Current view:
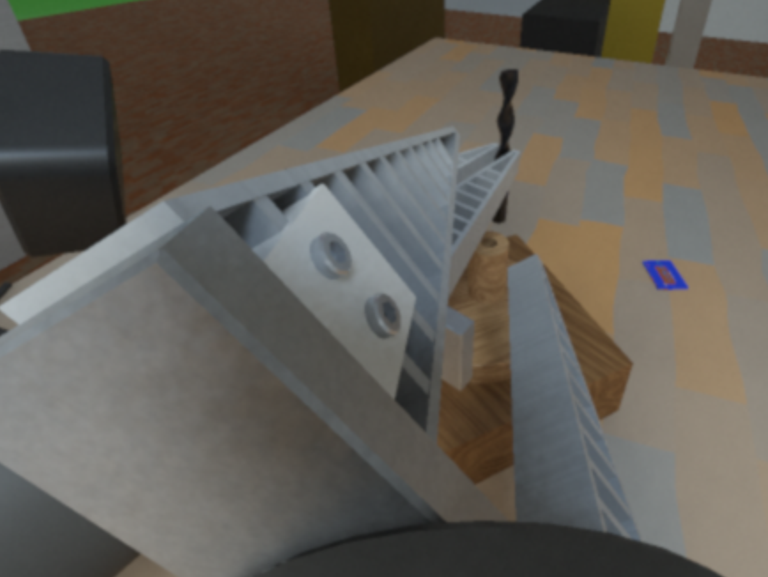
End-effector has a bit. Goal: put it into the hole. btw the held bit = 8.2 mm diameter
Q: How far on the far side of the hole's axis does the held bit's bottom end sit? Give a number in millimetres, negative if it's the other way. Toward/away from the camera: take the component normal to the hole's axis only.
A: 1.8
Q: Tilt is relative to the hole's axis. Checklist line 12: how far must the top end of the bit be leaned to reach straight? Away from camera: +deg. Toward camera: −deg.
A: 6°
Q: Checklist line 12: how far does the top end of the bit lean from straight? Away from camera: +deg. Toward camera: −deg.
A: -6°
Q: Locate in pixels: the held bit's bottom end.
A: (498, 219)
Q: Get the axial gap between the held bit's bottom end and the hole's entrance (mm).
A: 14.3
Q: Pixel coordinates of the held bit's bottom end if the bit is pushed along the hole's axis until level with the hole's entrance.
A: (496, 241)
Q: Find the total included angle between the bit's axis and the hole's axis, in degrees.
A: 6
